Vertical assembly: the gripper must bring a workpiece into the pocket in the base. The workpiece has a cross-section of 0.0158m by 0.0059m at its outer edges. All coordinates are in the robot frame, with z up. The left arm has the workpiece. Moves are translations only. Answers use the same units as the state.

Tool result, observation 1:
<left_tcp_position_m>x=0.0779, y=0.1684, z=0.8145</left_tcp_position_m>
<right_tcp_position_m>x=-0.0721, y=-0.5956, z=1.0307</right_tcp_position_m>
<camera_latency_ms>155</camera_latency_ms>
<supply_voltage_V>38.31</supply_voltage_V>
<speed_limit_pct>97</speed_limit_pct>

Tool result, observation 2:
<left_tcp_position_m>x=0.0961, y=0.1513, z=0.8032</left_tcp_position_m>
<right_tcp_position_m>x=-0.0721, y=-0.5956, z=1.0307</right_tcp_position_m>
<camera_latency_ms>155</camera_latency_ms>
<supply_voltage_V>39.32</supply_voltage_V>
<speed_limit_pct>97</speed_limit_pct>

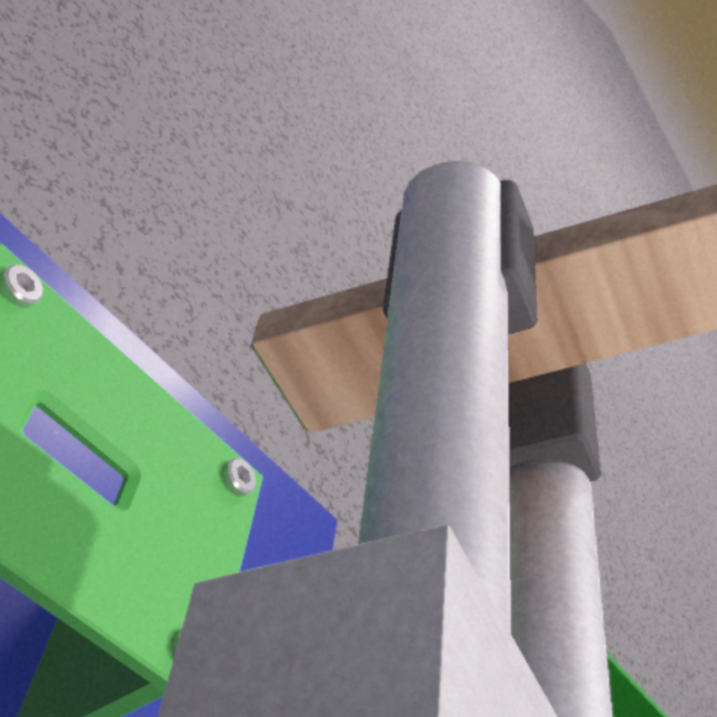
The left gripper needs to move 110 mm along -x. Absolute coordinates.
x=-0.0139, y=0.1513, z=0.8032
